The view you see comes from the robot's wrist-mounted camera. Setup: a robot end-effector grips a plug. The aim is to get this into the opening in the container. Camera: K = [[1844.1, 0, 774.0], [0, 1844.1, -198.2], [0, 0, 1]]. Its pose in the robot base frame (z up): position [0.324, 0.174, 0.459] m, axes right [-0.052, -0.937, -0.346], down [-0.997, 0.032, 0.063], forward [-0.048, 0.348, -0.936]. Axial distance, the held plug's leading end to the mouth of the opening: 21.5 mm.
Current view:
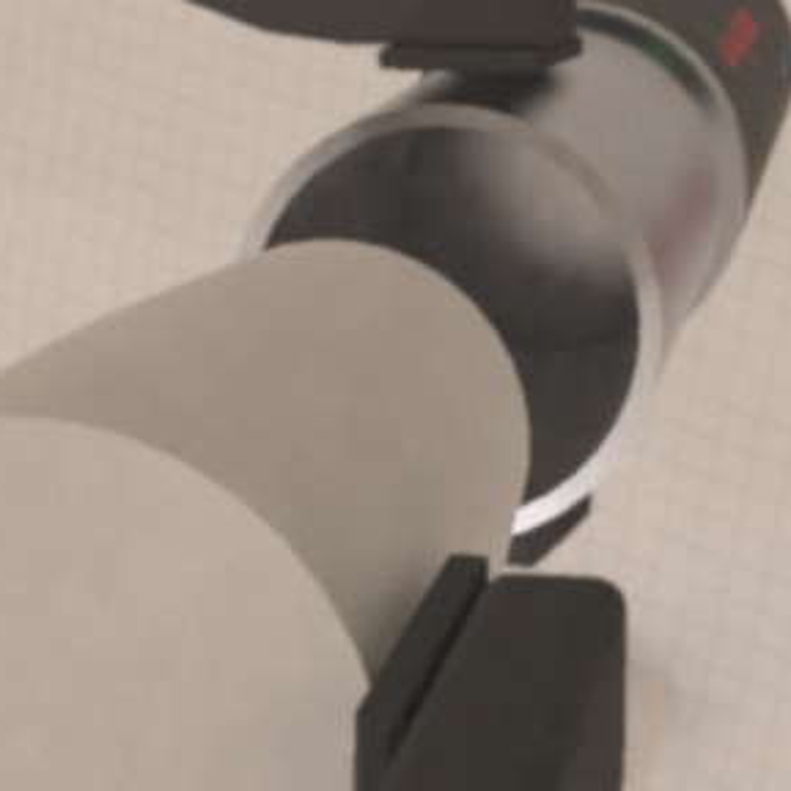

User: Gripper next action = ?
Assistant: Shift the plug 1.4 mm to the right and 0.8 mm toward the top of the picture. Then slide it straight in.

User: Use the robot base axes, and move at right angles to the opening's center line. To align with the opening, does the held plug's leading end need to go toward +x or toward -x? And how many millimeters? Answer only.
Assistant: 0.7 mm +x

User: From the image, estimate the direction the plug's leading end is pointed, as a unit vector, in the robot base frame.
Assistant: [-0.04, 0.28, -0.96]

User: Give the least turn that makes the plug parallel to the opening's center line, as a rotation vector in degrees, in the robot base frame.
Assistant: [0, 0, 0]

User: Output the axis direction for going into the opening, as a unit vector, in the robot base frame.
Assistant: [-0.04, 0.28, -0.96]

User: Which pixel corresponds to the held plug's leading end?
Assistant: (332, 438)

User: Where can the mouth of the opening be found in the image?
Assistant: (443, 324)

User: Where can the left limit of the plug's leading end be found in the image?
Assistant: (139, 433)

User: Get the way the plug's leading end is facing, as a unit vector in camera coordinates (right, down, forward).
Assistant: [0.08, -0.01, 1.00]

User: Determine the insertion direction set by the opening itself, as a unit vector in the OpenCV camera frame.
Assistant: [0.08, -0.01, 1.00]

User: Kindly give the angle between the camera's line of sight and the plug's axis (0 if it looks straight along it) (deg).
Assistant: 26

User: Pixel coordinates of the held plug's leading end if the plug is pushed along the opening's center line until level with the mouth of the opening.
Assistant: (424, 334)

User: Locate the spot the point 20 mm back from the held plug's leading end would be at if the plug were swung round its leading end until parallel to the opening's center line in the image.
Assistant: (209, 578)
